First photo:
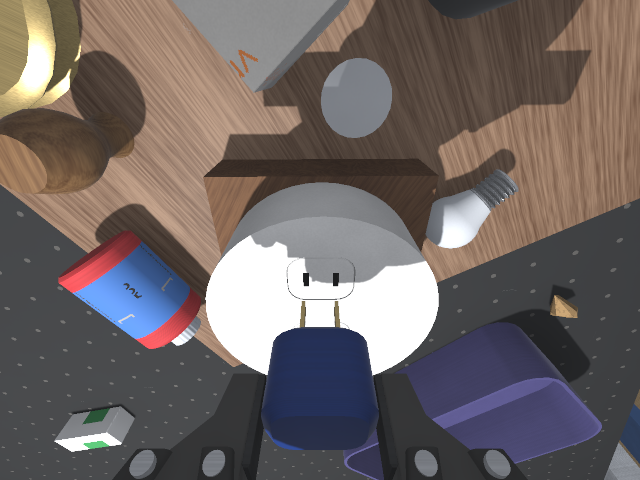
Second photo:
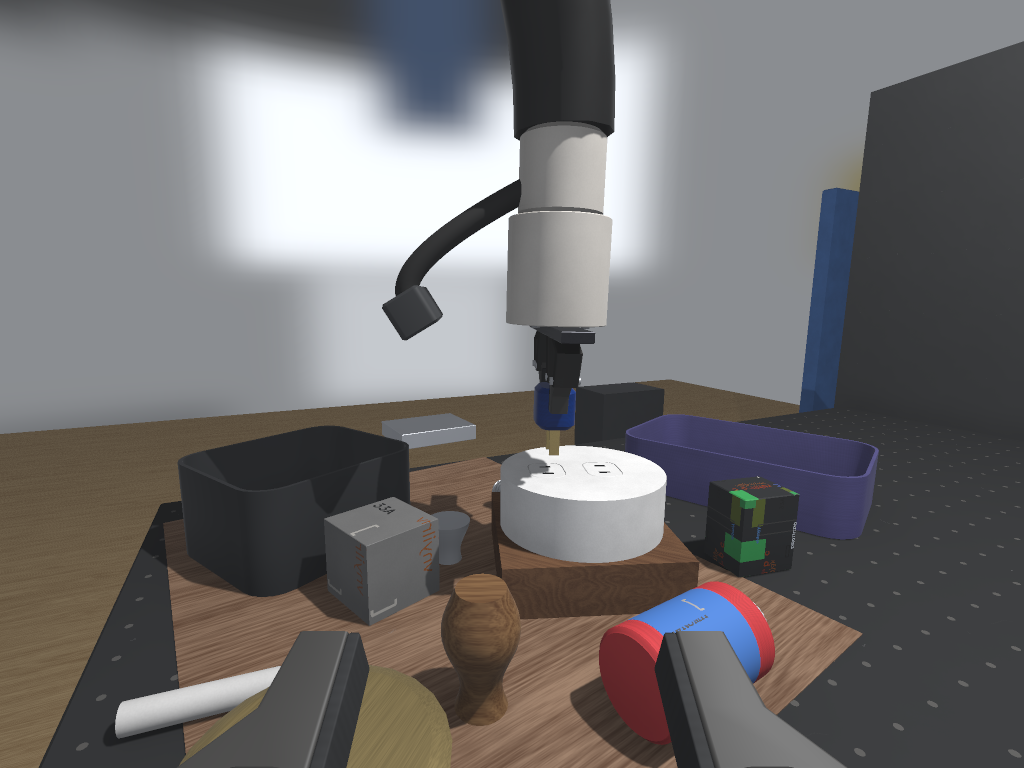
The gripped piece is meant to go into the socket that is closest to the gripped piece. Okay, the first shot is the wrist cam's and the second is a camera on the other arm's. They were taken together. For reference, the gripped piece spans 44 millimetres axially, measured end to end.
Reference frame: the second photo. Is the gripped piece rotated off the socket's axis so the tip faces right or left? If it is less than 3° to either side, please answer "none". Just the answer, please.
none
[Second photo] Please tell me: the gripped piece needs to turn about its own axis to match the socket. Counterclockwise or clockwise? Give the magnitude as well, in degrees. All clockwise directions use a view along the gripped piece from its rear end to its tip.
0°
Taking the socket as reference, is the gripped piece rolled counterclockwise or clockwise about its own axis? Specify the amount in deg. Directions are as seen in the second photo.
0°
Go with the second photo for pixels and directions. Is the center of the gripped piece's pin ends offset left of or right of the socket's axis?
right
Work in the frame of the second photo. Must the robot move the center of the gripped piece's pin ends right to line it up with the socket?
no
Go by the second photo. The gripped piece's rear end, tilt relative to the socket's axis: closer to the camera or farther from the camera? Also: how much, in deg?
0°
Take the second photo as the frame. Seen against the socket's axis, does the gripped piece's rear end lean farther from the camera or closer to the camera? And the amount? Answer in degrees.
0°
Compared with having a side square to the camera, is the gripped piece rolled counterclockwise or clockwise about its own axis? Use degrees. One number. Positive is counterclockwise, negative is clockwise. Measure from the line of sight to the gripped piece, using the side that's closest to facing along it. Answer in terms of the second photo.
10
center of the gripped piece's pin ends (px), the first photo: (319, 306)
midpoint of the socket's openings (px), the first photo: (321, 279)
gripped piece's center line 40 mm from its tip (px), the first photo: (319, 416)
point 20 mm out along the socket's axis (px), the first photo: (321, 315)
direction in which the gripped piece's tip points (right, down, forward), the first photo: [0.00, -0.54, 0.84]
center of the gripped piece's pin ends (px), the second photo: (552, 452)
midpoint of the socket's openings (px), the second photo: (546, 470)
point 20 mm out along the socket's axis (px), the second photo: (547, 440)
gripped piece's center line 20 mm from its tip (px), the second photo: (553, 422)
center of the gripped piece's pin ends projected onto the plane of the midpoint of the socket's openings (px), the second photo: (551, 470)
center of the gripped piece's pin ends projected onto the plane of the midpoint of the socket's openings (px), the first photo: (319, 285)
